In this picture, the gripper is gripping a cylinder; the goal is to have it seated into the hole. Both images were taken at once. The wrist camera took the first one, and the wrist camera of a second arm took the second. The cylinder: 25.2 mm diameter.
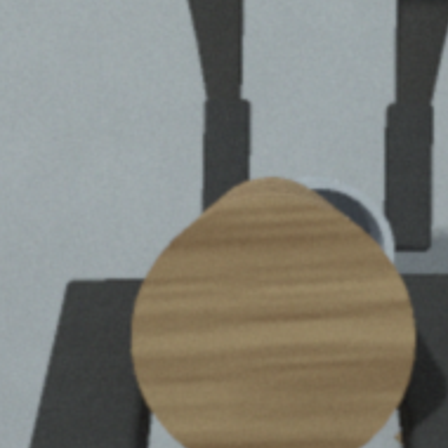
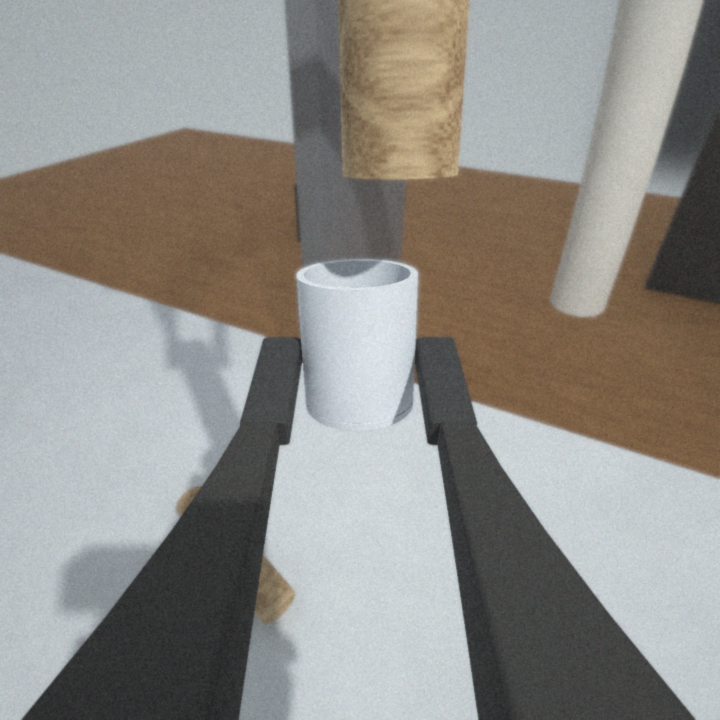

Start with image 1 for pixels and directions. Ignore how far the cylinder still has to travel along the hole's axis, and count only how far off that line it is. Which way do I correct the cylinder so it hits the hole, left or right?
right
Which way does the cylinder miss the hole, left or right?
left
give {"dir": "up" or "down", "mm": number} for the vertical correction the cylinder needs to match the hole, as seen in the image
{"dir": "down", "mm": 3}
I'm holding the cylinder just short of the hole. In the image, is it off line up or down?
up
